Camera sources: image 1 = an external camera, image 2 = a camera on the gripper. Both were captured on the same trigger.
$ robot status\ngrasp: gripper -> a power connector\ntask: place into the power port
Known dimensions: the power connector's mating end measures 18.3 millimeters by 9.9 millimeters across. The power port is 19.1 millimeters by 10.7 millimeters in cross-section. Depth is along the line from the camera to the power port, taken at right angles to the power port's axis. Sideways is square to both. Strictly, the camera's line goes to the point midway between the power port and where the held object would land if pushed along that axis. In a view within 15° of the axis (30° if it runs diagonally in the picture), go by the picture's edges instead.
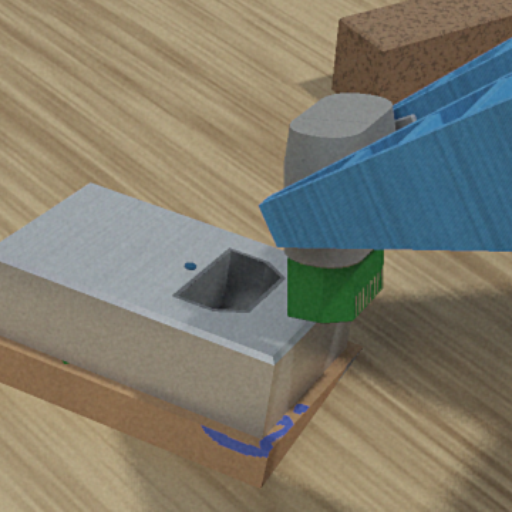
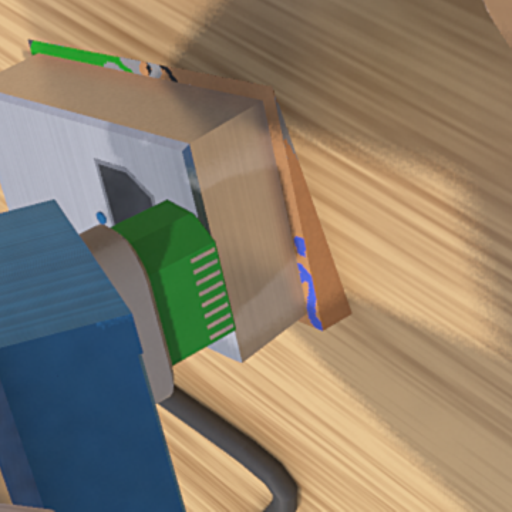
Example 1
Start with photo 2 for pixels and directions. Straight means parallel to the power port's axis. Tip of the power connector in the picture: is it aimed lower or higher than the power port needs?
lower
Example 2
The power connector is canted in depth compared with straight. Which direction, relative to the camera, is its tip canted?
Toward the camera
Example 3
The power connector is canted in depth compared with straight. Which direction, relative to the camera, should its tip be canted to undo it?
Away from the camera
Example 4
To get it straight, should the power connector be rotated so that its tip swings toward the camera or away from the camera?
Away from the camera
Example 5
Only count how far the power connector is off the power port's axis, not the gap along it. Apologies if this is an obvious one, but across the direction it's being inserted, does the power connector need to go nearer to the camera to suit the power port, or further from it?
further
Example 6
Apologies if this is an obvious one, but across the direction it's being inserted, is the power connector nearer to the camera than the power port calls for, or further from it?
nearer
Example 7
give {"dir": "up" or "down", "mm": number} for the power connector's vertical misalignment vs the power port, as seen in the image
{"dir": "down", "mm": 9.6}
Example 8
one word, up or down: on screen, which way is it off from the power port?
down
